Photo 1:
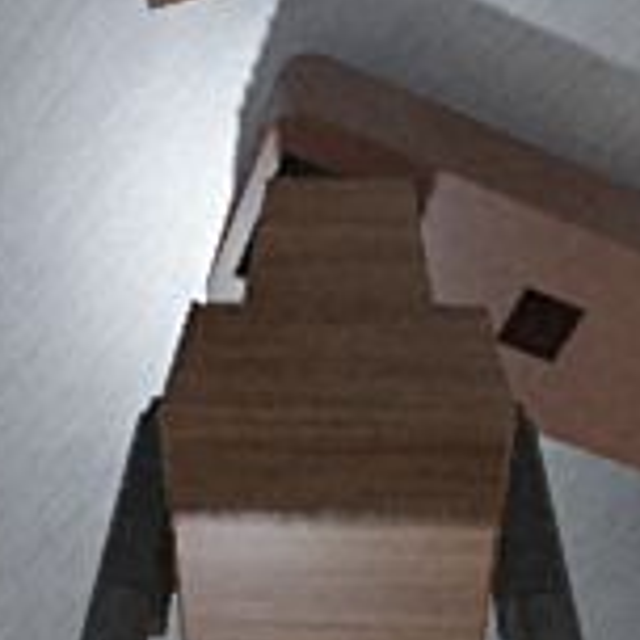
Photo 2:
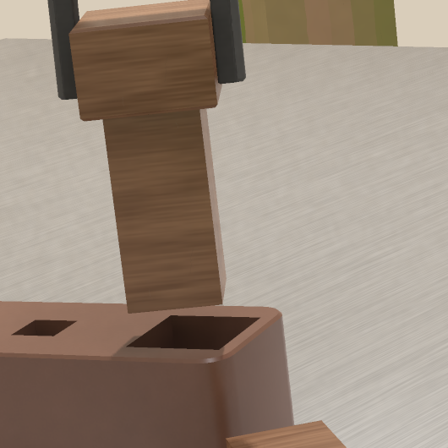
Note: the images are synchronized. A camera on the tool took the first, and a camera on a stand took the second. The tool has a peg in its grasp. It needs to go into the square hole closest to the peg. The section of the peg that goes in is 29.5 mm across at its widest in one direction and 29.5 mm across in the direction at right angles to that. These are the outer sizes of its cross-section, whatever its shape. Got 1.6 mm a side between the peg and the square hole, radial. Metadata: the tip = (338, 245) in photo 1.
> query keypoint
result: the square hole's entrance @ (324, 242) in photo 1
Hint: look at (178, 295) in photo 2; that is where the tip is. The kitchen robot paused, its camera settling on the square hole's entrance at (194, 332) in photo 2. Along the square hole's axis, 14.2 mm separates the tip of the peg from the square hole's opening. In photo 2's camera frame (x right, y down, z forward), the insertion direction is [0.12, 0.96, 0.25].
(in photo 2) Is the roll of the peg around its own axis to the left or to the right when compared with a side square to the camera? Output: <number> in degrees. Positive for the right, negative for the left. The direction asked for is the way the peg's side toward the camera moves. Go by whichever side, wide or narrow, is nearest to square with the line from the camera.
-5.6
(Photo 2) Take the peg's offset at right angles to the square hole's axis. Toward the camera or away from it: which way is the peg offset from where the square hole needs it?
Toward
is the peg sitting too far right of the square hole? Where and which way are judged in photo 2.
no
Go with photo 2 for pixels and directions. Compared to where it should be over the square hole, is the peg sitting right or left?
left
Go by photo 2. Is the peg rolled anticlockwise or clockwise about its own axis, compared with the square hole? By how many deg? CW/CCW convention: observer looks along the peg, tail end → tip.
Anticlockwise, 22.2°
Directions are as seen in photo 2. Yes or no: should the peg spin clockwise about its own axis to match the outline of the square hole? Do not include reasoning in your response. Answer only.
Yes
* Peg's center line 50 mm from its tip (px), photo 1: (336, 374)
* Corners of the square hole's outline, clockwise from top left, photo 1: (283, 150), (421, 206), (361, 324), (232, 275)
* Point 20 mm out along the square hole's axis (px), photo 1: (323, 282)
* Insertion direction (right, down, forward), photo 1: [0.01, -0.50, 0.87]
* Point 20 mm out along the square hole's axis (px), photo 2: (186, 272)
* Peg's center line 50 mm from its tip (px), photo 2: (159, 141)
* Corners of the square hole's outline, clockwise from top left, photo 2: (125, 346), (170, 315), (260, 317), (219, 349)
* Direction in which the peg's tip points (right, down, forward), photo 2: [0.12, 0.96, 0.25]
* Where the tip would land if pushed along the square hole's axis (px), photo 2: (183, 338)
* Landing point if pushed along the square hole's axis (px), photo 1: (338, 218)
